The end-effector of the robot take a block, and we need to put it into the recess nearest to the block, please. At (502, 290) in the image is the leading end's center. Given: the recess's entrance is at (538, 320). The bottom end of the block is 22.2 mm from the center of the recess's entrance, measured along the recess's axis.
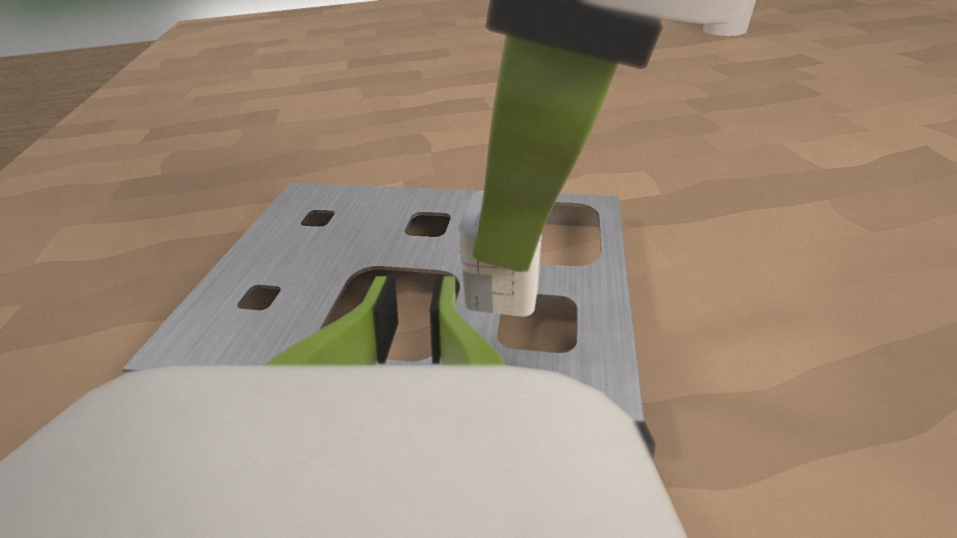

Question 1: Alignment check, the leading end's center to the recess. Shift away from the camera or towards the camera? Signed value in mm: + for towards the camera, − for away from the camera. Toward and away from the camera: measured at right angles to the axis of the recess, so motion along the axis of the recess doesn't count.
-7

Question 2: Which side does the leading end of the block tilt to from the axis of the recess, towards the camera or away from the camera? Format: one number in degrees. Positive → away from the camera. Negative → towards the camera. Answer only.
0

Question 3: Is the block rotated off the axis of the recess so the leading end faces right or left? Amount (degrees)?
1 degree left

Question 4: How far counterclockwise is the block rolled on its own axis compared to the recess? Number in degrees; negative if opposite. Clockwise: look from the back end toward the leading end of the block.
-2

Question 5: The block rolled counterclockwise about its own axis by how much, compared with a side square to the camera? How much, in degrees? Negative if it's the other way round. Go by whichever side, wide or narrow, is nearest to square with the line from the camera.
-9

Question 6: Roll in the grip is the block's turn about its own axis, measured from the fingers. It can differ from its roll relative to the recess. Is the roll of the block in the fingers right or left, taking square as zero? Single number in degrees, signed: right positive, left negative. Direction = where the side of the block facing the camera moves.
0

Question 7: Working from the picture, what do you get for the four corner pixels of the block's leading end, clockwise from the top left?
(477, 266), (538, 271), (531, 317), (464, 309)

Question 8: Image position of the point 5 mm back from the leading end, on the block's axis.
(502, 278)

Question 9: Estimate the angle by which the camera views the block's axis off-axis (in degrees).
47

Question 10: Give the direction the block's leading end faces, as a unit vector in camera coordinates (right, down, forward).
[0.04, 0.76, 0.65]
